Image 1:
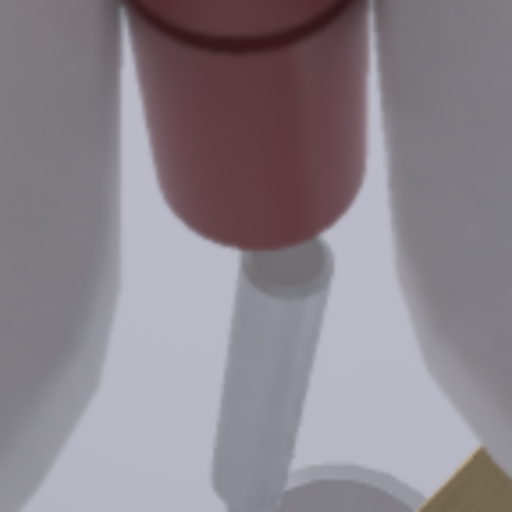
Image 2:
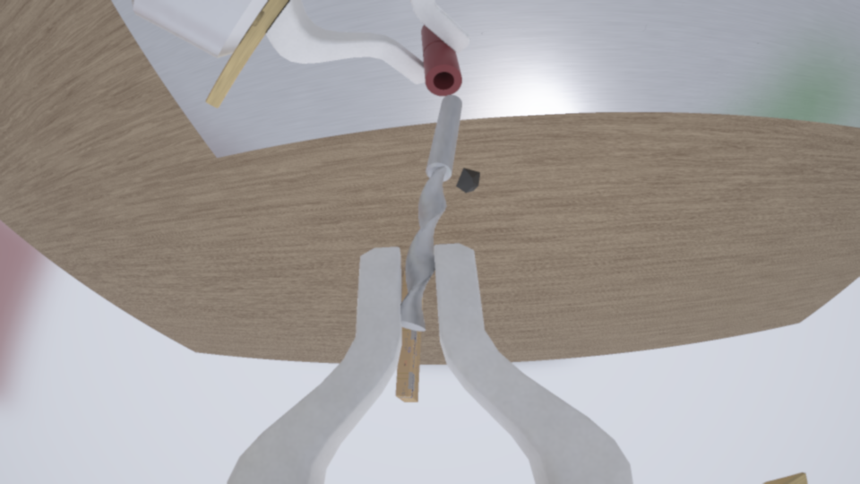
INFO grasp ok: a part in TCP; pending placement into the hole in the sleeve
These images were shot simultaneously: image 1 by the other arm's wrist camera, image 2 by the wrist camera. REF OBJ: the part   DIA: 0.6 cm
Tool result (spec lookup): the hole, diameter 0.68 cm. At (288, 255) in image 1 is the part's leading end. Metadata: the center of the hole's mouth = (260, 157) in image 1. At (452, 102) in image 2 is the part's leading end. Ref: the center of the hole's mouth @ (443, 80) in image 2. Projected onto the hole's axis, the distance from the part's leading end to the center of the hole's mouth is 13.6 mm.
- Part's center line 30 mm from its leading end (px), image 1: (249, 472)
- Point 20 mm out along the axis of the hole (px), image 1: (274, 311)
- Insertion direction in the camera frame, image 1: [-0.01, -0.66, -0.75]
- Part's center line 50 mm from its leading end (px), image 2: (426, 236)
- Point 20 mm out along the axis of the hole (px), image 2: (449, 115)
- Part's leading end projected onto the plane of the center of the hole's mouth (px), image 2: (448, 80)
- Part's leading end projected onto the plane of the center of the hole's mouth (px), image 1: (281, 142)

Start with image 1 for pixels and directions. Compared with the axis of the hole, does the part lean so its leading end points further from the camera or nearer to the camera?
Further

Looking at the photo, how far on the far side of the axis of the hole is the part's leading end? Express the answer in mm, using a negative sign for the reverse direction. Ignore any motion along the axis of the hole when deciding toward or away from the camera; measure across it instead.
1

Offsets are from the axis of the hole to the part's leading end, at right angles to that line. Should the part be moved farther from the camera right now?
No

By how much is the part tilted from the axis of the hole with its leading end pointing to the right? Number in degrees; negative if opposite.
8

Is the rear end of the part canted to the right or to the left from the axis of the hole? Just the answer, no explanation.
Left

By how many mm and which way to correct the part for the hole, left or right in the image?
1 mm left
